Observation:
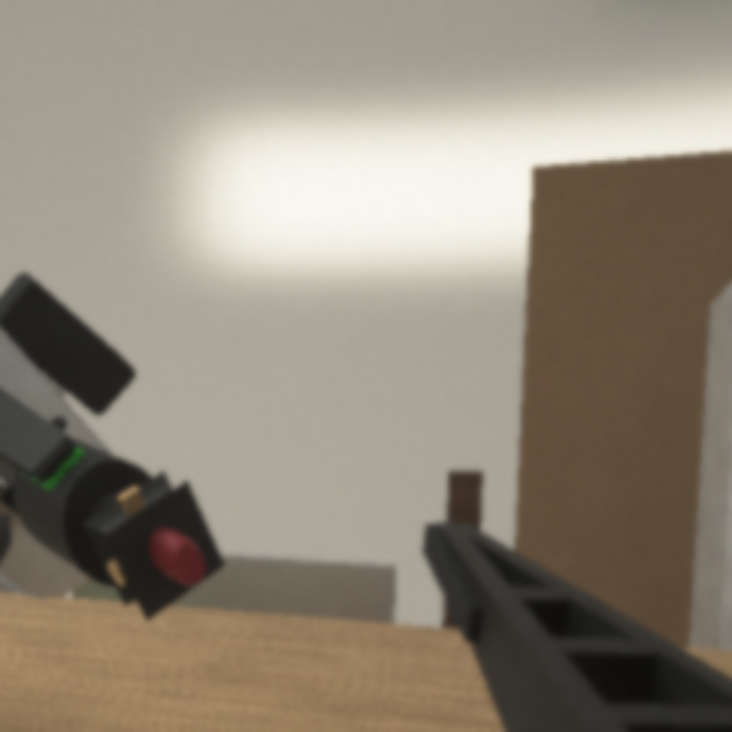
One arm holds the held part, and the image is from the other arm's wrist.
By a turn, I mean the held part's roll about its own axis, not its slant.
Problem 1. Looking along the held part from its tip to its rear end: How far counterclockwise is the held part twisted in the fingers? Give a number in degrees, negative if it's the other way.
-16
